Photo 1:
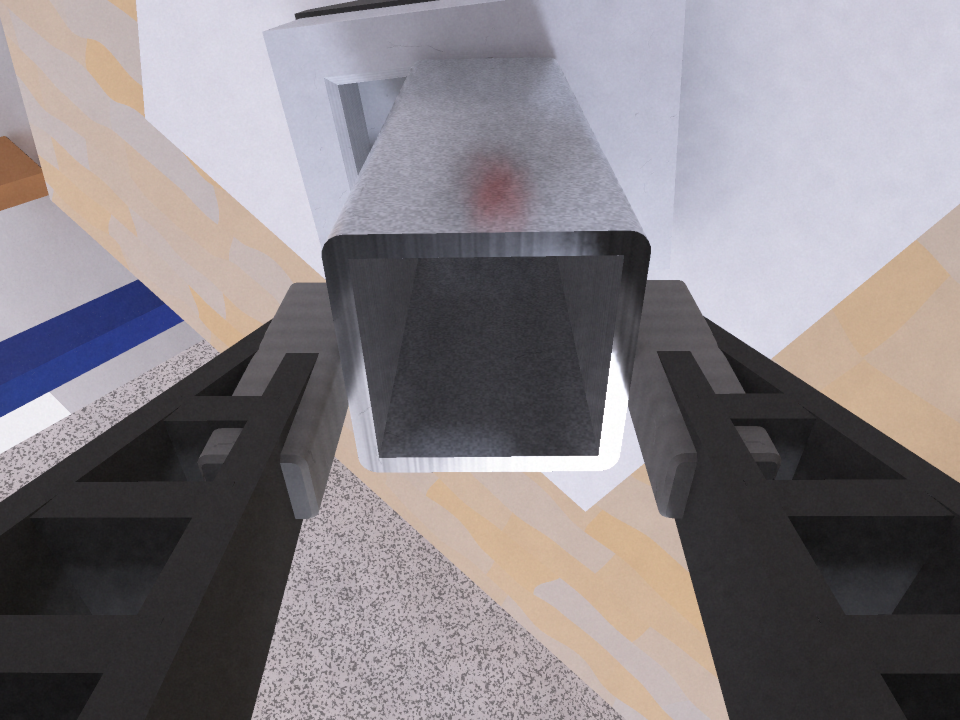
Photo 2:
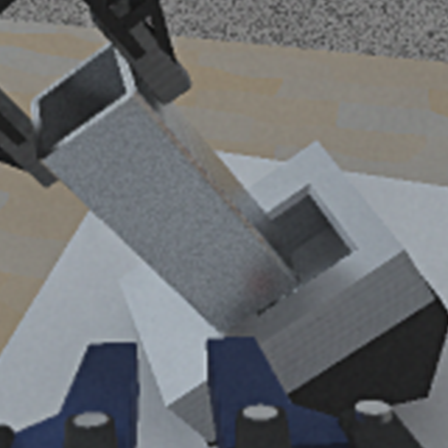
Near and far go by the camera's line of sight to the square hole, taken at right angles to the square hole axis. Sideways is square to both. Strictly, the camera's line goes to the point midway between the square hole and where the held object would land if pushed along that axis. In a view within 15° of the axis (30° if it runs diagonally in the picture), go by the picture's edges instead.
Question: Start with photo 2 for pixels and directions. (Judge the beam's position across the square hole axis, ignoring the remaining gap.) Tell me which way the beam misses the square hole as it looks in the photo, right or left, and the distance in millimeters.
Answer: Left, 15.0 millimeters
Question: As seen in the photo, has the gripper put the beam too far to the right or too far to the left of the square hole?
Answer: It has put it too far to the left.
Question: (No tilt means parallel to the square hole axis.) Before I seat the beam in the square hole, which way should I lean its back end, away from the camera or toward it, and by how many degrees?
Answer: Toward the camera, by 2 degrees.
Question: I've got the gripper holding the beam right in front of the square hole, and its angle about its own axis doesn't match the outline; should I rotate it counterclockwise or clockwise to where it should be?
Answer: Rotate it 6° counterclockwise.
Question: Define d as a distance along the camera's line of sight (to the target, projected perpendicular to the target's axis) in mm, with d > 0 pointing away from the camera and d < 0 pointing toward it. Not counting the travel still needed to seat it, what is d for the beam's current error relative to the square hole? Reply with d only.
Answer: -1.4
